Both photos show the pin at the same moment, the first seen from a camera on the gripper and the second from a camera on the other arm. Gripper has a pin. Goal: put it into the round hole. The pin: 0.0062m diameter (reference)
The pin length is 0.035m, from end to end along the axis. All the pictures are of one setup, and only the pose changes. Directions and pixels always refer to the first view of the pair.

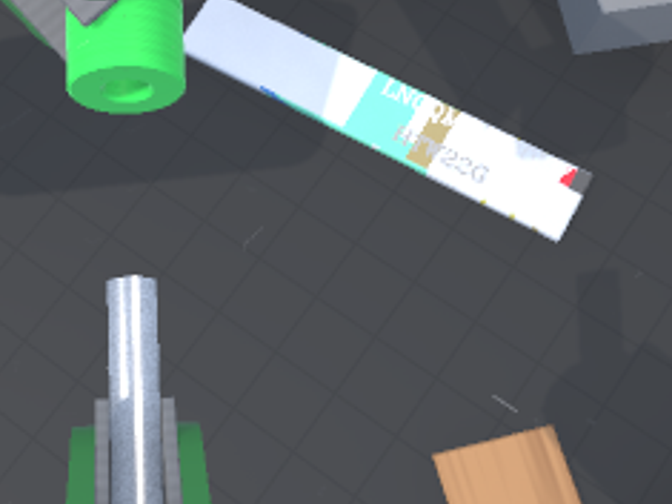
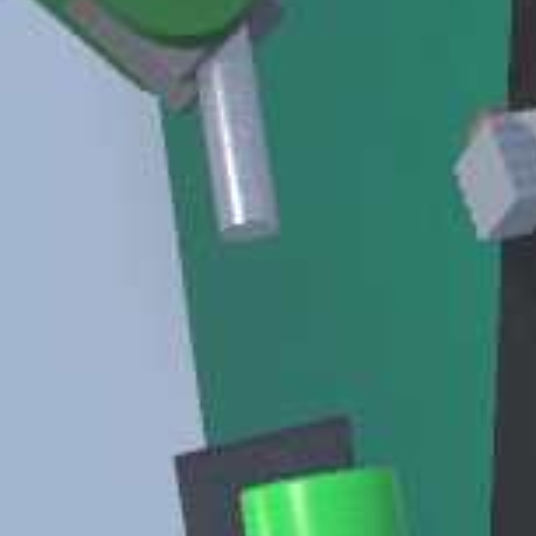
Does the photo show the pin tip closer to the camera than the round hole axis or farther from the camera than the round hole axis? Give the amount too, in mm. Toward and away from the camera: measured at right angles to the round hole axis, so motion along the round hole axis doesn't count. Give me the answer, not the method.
3.1 mm closer
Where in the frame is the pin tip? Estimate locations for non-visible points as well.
[131, 281]
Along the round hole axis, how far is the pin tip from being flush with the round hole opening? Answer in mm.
27.2 mm

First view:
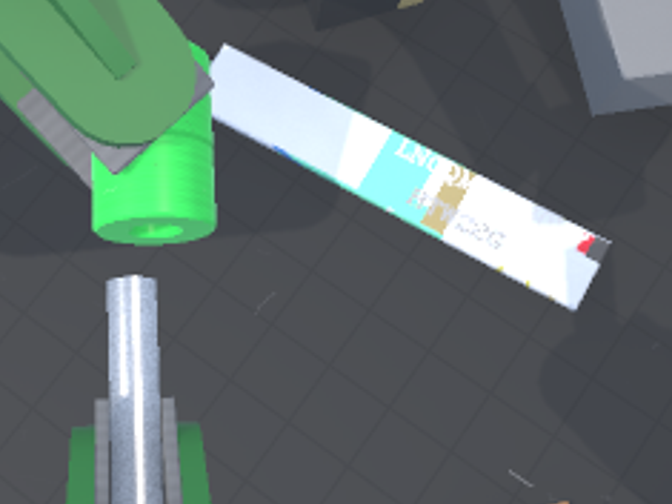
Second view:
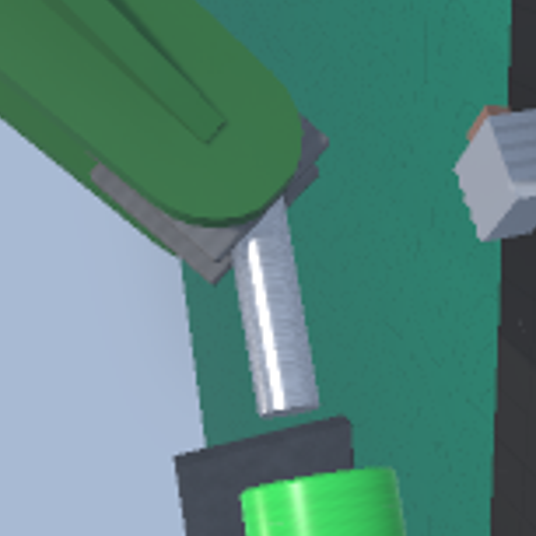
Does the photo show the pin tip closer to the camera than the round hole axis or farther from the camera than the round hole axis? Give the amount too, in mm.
2.3 mm closer
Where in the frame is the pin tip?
[131, 281]
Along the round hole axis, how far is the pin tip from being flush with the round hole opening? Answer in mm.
7.1 mm

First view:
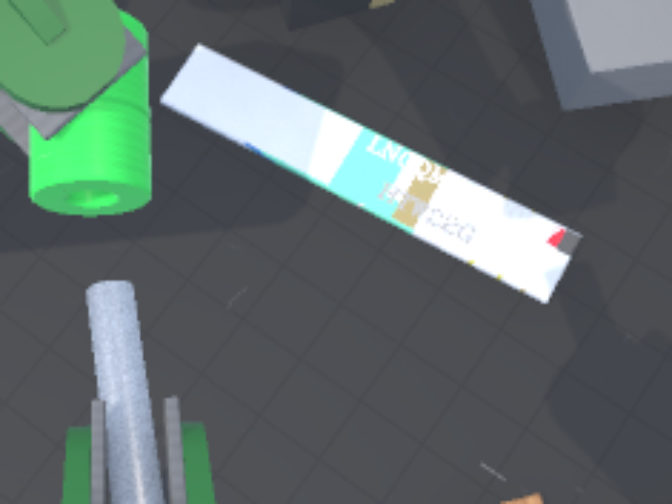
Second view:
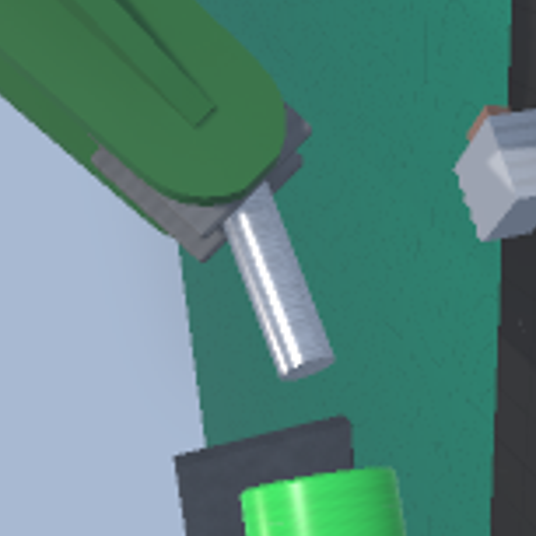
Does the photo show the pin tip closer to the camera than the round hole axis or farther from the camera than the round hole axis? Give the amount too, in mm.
1.0 mm farther
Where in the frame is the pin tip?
[109, 289]
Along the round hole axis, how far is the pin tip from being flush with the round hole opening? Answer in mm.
12.1 mm

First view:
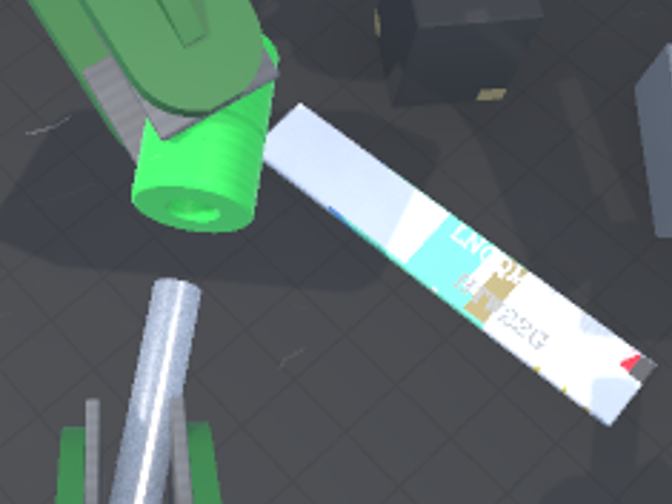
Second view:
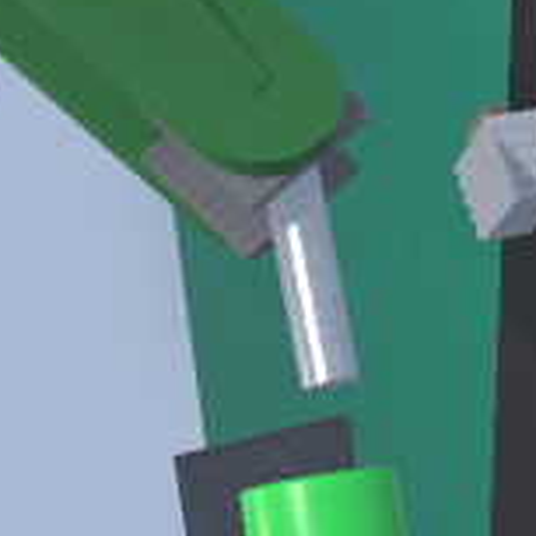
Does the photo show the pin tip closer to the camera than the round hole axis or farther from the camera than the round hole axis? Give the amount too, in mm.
2.9 mm farther
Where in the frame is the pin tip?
[177, 287]
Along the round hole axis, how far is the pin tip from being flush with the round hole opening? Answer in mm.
9.7 mm
